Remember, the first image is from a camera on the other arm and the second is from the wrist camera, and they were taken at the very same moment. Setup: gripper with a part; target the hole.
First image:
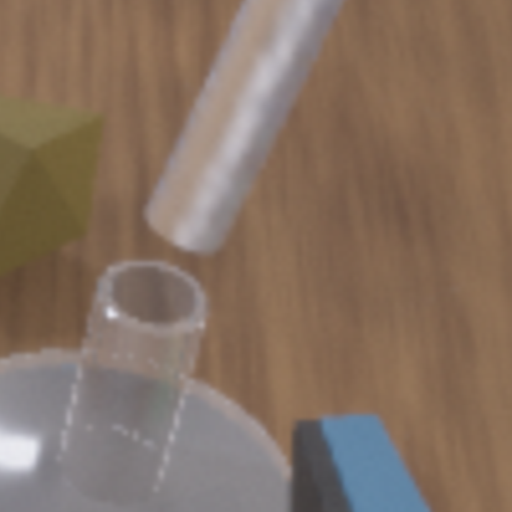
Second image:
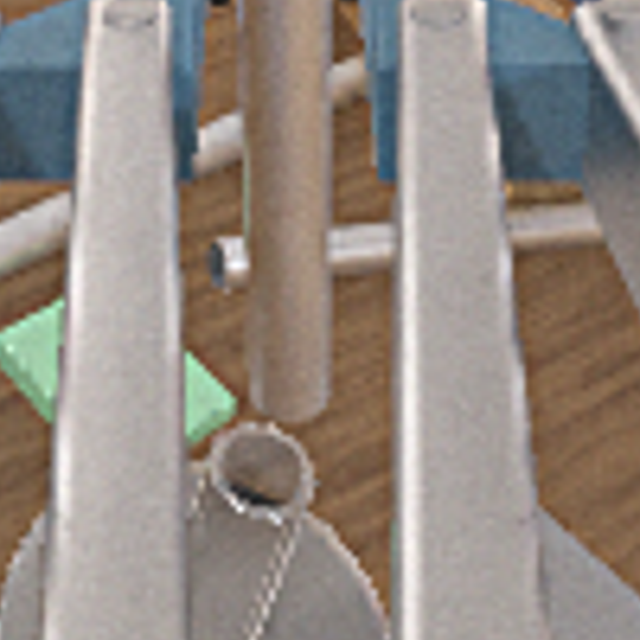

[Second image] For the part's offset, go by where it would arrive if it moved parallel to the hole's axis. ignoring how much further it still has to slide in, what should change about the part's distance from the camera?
make it closer

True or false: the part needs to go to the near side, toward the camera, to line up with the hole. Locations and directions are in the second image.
True

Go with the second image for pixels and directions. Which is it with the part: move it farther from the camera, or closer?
Move it closer to the camera, 2 mm.

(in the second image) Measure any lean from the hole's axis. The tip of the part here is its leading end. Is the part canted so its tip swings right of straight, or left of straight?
Right
